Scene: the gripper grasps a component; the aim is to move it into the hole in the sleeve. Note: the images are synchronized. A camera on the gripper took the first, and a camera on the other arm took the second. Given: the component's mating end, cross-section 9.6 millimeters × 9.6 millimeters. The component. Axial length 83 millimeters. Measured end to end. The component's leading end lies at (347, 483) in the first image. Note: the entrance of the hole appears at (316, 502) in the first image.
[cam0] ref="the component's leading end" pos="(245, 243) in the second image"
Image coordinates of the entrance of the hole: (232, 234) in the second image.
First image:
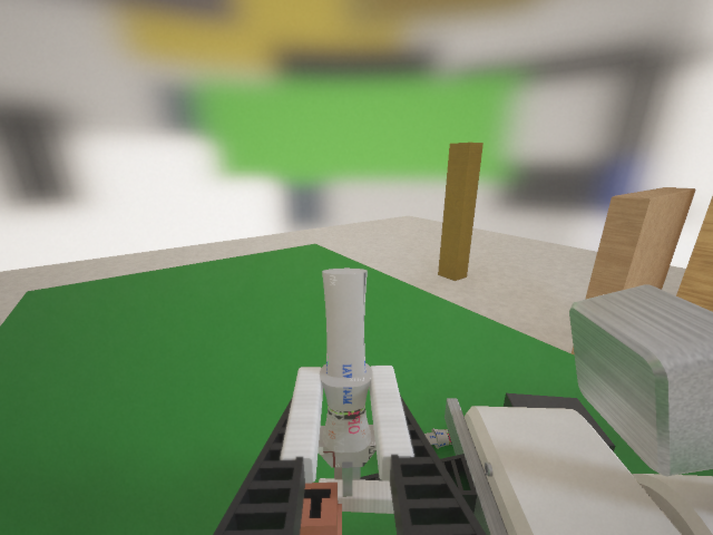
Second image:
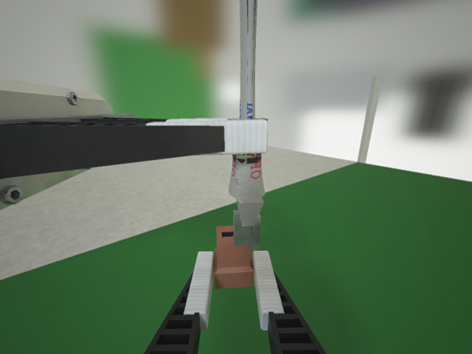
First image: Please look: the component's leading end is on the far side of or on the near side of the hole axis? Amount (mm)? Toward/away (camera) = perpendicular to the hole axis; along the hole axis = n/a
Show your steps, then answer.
The first image: tip at (347, 483), hole at (316, 502)
The second image: tip at (245, 243), hole at (232, 234)
Let g be the gap along the axis, d the offset away from the first image's camera, and s the offset to the right in the first image
s ≈ 11.5 mm
In the first image it looks 3.9 mm out along the axis: 0.56 g + 0.83 d - 0.06 s = 3.9
In the second image it looks -3.6 mm out along the axis: 0.84 g + 0.08 d - 0.54 s = -3.6
Solving: g = 2.8 mm, d = 3.7 mm
So: 3.7 mm to the far side
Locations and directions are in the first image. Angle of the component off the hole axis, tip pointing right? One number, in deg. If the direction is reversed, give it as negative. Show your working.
Tip at (347, 483)
50 mm back along its center line: (346, 369)
If it were straight, that would be at (345, 369)
The difference has a component of 0.1 px right
At about 3.2 px/mm, that's 0.1 / 3.2 = 0.0 mm
Its rear end leans asin(0.0 / 50) = 0° that way
So: 0
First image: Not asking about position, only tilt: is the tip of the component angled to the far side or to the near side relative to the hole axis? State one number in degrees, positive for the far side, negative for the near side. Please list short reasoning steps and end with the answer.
If it were straight, the component would be seen about 36° from end-on
It's seen about 36° from end-on
Its rear end leans 36 - 36 = 0°
So: 0
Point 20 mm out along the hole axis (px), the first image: (313, 461)
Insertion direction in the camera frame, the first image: [0.01, 0.94, 0.33]
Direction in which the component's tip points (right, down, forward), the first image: [0.01, 0.94, 0.33]
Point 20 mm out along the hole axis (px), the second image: (232, 193)
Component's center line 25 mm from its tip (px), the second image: (246, 185)
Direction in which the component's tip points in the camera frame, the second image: [0.01, 0.95, 0.31]
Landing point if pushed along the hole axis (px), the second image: (245, 248)
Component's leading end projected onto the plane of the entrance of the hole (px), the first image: (347, 489)
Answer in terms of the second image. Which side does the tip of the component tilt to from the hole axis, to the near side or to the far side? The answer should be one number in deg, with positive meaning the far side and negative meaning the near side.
0
